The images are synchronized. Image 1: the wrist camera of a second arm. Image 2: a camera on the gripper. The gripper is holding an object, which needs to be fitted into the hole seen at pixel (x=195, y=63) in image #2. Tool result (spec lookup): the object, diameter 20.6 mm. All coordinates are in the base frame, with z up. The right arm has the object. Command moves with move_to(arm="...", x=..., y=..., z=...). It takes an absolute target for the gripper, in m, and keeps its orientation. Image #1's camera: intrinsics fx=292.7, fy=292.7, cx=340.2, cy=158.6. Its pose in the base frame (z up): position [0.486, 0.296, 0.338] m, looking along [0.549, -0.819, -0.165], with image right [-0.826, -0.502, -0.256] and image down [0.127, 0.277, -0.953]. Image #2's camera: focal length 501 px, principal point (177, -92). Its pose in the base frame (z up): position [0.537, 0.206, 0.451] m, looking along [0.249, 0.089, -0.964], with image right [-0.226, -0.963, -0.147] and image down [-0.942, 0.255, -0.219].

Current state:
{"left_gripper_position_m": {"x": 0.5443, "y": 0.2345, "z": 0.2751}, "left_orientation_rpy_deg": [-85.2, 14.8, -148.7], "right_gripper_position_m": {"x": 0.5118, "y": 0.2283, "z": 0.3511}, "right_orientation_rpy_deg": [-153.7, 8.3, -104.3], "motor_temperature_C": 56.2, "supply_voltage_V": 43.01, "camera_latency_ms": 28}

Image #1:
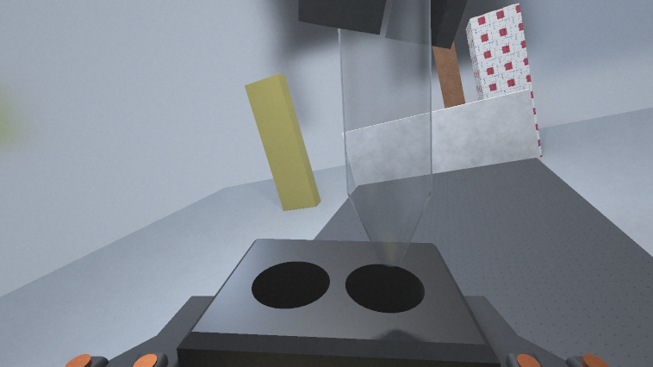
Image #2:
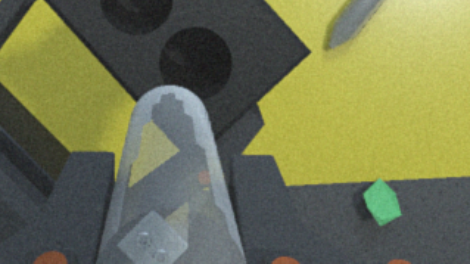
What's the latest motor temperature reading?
56.2 C
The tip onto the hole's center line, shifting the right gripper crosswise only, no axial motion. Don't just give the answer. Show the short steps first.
Now at {"x": 0.5118, "y": 0.2283, "z": 0.3511}
Move by {"x": 0.0056, "y": -0.0103, "z": 0.0002}
x: 0.5118 + 0.0056 = 0.5174
y: 0.2283 - 0.0103 = 0.2180
z: 0.3511 + 0.0002 = 0.3513
So: move_to(arm="right", x=0.5174, y=0.2180, z=0.3513)
